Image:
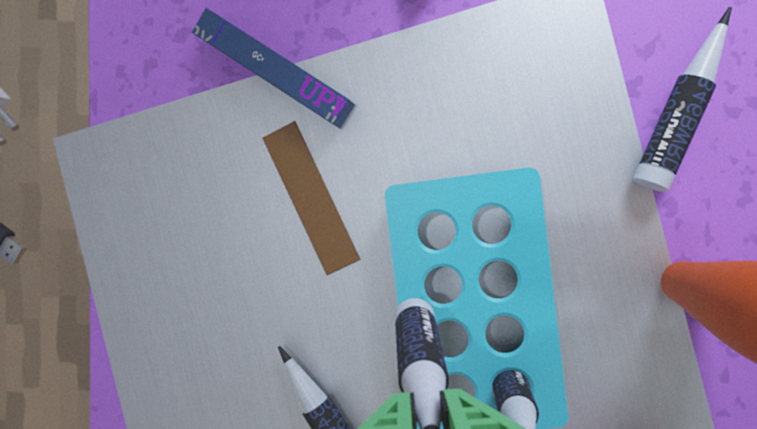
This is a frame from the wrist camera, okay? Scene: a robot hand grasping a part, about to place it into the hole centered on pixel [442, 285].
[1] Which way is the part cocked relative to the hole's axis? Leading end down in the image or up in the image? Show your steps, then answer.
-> Leading end at [414, 316]
50 mm back along its center line: [422, 375]
If it were straight, that would be at [403, 347]
The difference has a component of 28.1 px down in the image
At about 2.93 px/mm, that's 28.1 / 2.93 = 9.6 mm
Its rear end leans asin(9.6 / 50) = 11° that way, so its leading end points up in the image
=> Up
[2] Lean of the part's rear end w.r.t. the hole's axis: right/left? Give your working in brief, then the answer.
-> Leading end at [414, 316]
50 mm back along its center line: [422, 375]
If it were straight, that would be at [403, 347]
The difference has a component of 19.5 px right
At about 2.95 px/mm, that's 19.5 / 2.95 = 6.6 mm
Its rear end leans asin(6.6 / 50) = 8° that way, so its leading end points left
=> Right
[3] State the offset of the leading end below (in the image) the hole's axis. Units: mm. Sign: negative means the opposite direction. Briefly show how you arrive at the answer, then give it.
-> Leading end at [414, 316], hole at [442, 285]
Gap along the axis ≈ 29.7 mm
Pushed straight in, it lands at [419, 303]
Its miss has a component of 18.1 px down in the image
Scale that way ≈ 2.05 px/mm
Offset = 18.1 / 2.05 = 8.8 mm
=> 8.8
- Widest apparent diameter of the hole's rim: 39 px
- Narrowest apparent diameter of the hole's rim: 37 px
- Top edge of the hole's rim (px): [442, 266]
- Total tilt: 13°
